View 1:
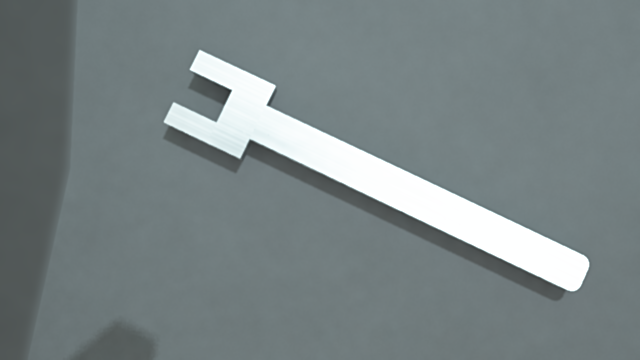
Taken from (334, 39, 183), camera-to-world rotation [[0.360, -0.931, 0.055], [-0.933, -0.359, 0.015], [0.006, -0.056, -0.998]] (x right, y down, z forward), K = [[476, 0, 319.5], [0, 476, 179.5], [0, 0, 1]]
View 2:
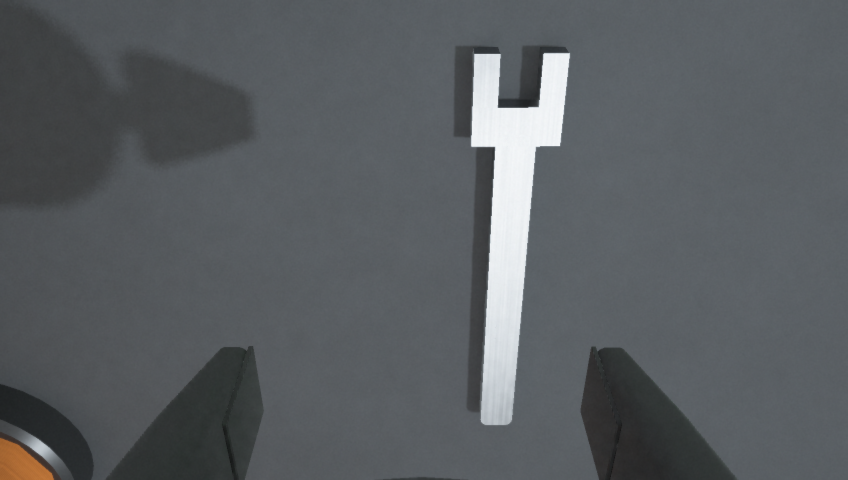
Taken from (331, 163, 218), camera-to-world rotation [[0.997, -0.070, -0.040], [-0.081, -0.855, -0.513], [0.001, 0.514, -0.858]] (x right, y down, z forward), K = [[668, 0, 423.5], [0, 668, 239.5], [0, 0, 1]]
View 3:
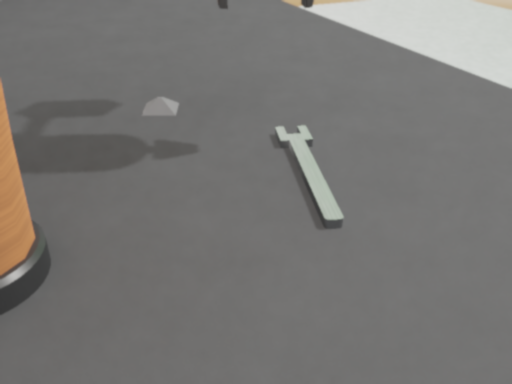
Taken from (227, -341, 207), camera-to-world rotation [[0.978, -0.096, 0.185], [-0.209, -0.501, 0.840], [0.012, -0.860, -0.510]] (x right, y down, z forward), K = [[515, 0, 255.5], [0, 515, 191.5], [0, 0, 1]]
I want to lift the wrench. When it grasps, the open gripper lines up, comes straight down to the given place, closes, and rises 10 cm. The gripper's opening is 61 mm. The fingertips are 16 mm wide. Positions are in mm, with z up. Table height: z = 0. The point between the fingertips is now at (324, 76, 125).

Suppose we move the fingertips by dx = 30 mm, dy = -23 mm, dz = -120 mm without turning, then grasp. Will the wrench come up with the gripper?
Yes

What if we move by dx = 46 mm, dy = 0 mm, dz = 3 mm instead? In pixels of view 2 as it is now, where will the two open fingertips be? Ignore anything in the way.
(504, 373) and (841, 373)

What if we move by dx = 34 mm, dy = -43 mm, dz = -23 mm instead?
(449, 436) and (695, 436)

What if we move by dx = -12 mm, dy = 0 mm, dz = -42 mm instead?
(248, 261) and (500, 262)

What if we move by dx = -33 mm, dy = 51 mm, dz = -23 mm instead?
(41, 87) and (382, 88)

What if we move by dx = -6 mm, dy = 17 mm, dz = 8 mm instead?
(193, 339) and (564, 339)

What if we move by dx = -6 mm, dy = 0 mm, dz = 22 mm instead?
(194, 476) and (577, 476)
